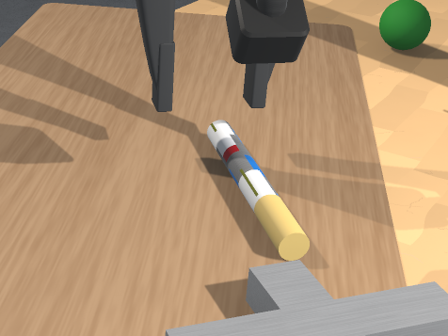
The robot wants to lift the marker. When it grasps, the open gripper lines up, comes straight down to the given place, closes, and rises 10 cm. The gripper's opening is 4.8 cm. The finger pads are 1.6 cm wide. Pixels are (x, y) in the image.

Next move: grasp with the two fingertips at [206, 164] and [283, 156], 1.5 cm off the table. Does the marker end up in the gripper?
No.
